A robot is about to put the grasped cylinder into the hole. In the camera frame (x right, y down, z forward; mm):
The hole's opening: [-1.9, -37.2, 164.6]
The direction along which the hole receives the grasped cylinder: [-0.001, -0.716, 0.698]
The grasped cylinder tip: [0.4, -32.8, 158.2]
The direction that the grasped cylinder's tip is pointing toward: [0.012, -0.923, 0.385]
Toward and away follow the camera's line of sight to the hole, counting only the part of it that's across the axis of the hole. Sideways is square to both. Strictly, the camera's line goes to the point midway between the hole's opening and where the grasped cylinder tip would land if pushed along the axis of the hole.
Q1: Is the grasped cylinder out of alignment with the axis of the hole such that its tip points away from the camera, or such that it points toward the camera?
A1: Toward
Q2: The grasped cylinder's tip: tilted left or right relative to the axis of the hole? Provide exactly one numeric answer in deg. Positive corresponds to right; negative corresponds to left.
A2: +1
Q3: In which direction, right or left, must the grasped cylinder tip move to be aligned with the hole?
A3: Left
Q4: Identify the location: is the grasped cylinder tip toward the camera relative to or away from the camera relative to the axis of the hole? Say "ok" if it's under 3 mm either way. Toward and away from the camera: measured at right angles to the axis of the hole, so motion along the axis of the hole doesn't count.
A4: ok
